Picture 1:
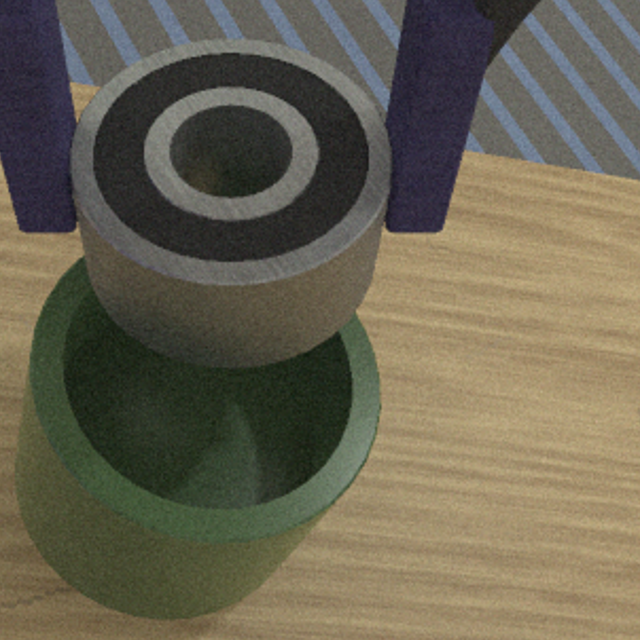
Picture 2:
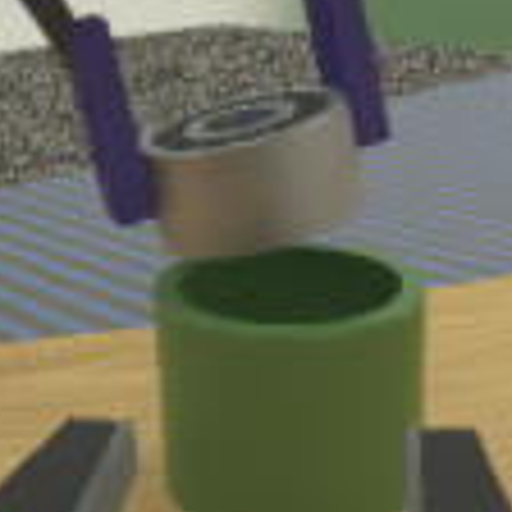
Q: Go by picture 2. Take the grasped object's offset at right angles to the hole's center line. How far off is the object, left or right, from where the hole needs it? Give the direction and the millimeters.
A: 4 mm left
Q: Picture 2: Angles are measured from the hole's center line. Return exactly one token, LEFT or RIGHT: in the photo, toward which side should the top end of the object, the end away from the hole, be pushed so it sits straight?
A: RIGHT
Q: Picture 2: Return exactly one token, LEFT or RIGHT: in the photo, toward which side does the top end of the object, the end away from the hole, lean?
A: LEFT
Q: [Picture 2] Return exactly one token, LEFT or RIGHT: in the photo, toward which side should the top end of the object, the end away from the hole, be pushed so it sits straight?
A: RIGHT
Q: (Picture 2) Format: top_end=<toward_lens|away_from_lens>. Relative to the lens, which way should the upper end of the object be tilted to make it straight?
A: top_end=away_from_lens
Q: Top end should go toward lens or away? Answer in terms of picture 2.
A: away
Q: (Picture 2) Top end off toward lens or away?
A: toward
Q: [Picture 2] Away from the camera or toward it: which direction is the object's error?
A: Away from the camera.
